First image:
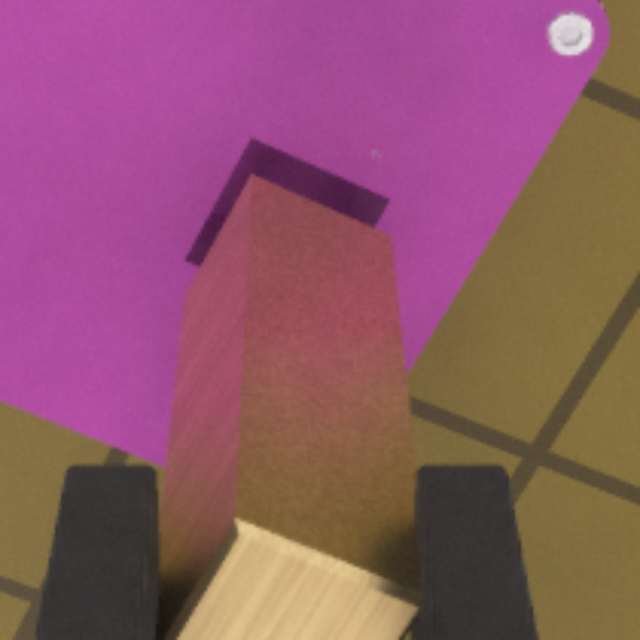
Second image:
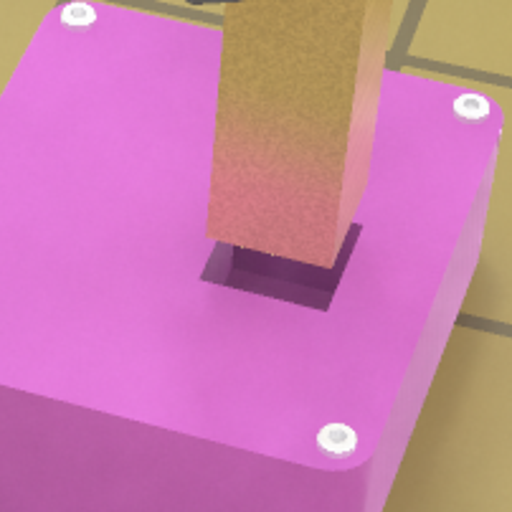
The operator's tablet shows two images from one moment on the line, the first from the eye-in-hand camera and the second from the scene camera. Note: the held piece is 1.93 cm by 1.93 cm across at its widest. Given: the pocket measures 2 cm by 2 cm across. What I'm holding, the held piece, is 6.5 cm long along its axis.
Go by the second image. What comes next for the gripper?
It's lined up and straight, so slide it straight in.
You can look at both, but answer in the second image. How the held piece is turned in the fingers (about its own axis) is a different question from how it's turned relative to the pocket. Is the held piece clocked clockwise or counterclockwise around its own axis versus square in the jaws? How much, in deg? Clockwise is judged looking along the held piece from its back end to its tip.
clockwise, 26.4 degrees
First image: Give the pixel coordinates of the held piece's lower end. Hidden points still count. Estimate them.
x=287, y=262
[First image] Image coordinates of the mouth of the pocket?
x=286, y=230
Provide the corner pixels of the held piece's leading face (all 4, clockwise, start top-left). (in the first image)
x=254, y=179, x=381, y=234, x=318, y=342, x=193, y=289
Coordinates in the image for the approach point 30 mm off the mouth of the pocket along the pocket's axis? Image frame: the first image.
x=286, y=364
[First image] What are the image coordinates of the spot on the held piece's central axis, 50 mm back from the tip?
x=285, y=530
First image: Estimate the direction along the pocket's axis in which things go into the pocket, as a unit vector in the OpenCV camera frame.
[0.00, -0.36, 0.93]
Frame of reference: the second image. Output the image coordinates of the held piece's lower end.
x=286, y=215
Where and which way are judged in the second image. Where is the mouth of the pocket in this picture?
x=281, y=252
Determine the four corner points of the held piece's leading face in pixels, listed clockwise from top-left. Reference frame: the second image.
x=247, y=164, x=359, y=191, x=326, y=267, x=212, y=239
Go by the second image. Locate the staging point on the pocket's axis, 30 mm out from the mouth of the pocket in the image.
x=298, y=99
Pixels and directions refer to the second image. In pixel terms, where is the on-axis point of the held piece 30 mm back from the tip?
x=304, y=57
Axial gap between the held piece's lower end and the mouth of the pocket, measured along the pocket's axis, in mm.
8 mm
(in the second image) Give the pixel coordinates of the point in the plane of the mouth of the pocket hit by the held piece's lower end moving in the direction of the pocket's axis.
x=282, y=253
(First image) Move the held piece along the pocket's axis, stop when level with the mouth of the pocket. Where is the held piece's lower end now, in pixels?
x=287, y=231
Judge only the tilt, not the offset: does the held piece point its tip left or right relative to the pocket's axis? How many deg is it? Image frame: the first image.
0.0 degrees
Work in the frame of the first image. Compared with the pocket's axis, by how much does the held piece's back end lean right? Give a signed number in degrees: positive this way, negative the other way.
0.0
